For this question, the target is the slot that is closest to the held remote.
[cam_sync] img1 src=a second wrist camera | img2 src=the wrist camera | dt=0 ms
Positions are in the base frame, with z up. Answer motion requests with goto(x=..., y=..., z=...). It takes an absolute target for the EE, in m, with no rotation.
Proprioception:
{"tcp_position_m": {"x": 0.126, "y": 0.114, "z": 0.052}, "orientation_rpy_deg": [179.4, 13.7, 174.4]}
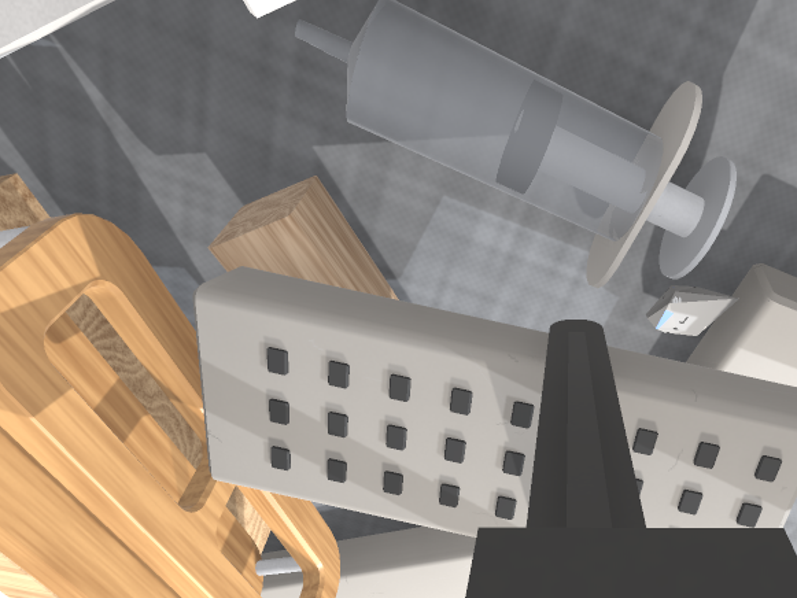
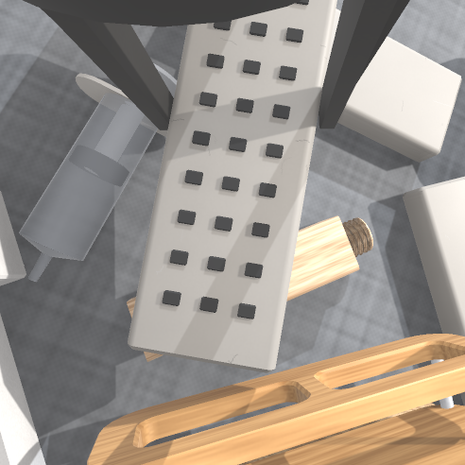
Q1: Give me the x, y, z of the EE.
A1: {"x": 0.126, "y": 0.114, "z": 0.052}
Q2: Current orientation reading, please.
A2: [179.4, 13.7, 174.4]
